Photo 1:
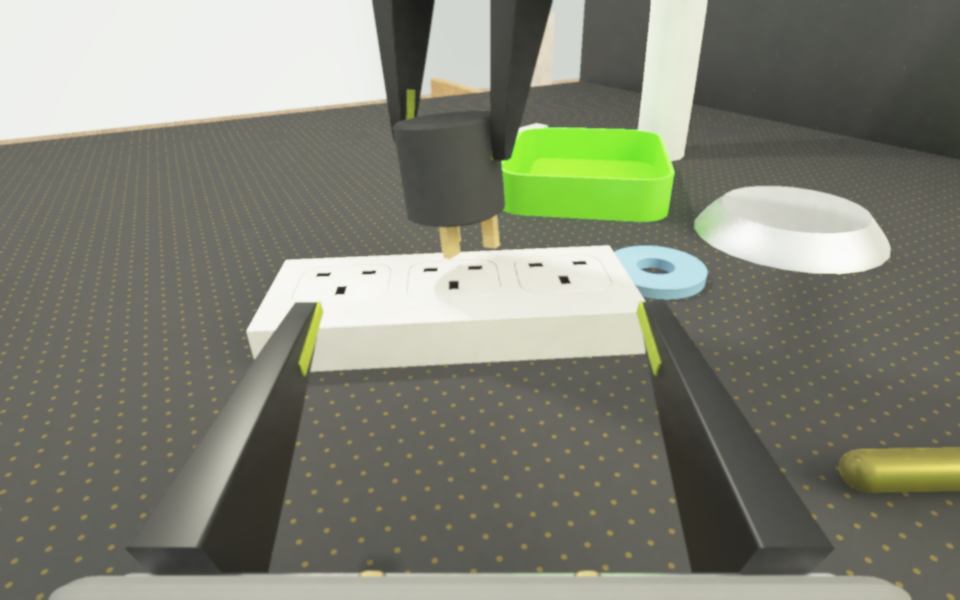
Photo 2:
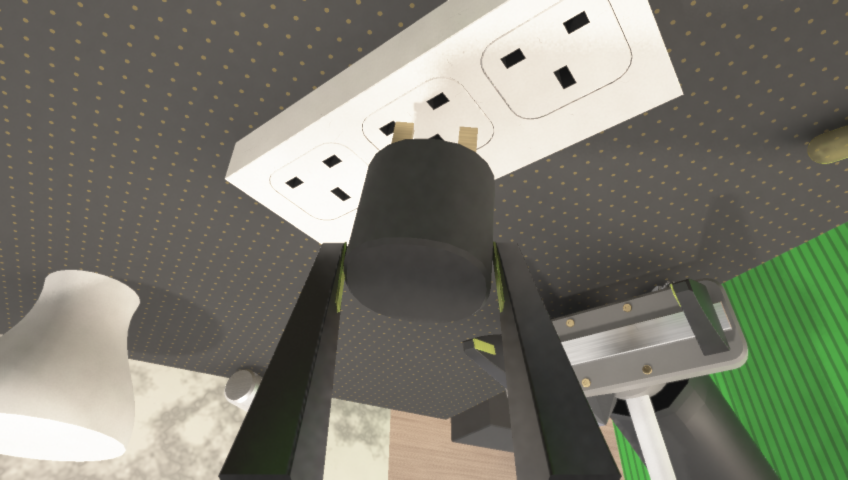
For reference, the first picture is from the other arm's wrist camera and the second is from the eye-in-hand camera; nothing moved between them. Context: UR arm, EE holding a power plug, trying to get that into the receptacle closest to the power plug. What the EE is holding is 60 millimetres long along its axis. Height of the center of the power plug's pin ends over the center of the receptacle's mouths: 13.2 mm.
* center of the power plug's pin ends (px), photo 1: (461, 251)
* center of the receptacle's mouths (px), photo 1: (453, 277)
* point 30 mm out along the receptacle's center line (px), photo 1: (450, 218)
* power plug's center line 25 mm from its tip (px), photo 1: (455, 198)
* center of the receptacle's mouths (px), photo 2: (428, 131)
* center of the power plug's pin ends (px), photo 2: (436, 148)
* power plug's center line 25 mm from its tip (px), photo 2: (428, 199)
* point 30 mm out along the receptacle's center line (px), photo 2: (428, 190)
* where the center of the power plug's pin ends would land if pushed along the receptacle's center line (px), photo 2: (435, 124)
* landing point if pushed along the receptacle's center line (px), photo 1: (462, 276)

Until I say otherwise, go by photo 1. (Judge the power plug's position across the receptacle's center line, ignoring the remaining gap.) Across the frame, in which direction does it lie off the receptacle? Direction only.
right

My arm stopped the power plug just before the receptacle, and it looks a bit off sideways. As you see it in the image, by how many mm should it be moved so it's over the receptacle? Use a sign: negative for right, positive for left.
+4 mm

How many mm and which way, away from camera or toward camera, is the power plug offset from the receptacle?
1 mm away from the camera.

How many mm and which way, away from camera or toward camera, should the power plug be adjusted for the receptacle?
1 mm toward the camera.

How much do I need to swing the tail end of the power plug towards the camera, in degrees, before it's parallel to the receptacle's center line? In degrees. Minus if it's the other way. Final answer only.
5

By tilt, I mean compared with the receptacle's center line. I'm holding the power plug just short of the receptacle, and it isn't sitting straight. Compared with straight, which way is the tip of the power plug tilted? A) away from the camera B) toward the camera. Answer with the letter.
B

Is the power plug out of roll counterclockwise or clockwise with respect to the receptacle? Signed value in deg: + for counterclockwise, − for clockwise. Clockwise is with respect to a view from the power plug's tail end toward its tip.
-36

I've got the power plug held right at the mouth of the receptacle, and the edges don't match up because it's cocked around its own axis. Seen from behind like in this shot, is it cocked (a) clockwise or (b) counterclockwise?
a

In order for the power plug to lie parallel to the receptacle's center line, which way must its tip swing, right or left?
left

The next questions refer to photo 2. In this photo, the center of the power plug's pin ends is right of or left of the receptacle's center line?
right

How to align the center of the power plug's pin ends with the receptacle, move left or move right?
left
